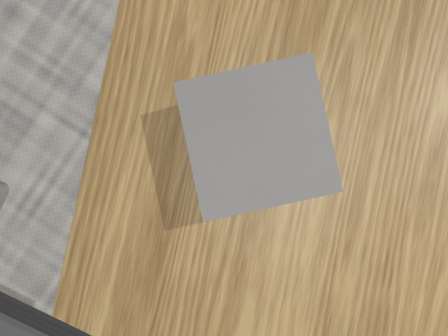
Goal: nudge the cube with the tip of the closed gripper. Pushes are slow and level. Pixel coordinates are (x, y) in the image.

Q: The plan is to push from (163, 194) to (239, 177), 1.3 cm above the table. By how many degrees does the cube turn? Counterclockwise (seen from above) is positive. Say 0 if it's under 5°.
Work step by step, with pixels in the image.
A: In the image, it goes mostly right.
The center of mass is at (261, 140).
The push's line passes below the center of mass.
Pushing right, below the center of mass, turns it counterclockwise.
Answer: 35
